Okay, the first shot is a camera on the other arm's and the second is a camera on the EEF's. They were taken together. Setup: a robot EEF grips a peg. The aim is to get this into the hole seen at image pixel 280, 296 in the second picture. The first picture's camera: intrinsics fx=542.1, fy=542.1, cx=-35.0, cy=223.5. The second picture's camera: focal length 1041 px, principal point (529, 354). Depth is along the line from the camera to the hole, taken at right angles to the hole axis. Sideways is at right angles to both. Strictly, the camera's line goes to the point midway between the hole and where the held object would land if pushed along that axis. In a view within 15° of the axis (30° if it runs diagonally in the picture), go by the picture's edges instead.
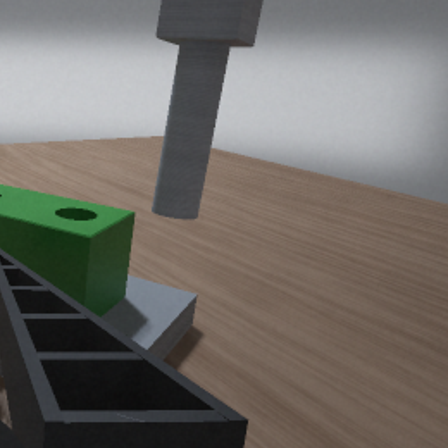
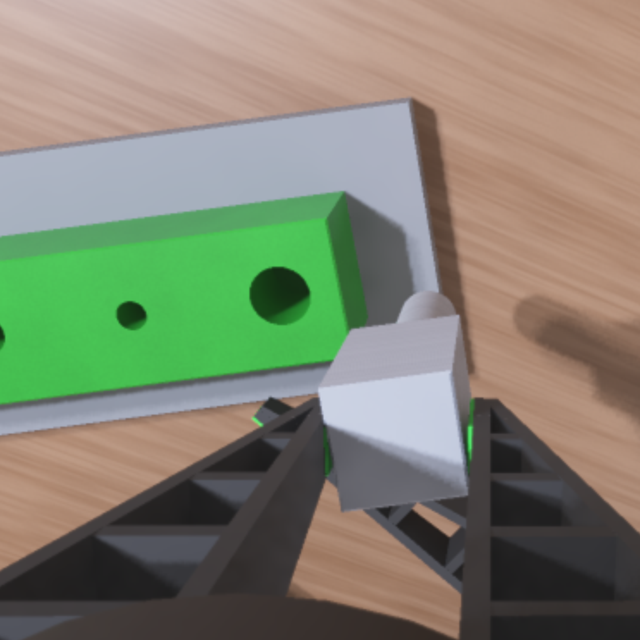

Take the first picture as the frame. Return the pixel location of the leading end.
(174, 214)
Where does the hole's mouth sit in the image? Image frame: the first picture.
(76, 213)
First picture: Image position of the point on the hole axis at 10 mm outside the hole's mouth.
(78, 188)
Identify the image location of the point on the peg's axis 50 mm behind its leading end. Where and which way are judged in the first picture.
(203, 53)
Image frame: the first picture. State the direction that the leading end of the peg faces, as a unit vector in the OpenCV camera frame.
[-0.08, 0.96, 0.25]
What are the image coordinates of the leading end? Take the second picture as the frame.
(428, 317)
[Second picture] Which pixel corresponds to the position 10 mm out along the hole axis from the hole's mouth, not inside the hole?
(272, 307)
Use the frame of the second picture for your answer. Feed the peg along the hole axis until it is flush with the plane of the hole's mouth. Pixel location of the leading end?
(430, 306)
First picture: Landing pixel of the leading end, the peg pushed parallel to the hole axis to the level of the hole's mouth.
(169, 242)
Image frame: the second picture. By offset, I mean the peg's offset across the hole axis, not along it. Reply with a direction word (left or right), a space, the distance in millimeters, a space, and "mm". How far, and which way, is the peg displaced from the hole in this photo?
right 37.5 mm
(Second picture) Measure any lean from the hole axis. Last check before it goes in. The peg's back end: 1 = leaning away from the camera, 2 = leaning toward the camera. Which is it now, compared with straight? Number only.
2
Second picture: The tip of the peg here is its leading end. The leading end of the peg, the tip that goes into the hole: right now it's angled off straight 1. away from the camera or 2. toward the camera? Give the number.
1
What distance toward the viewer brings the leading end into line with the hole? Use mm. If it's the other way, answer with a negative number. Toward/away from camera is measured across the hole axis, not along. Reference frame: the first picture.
-21.9
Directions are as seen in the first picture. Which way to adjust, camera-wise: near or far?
Far.
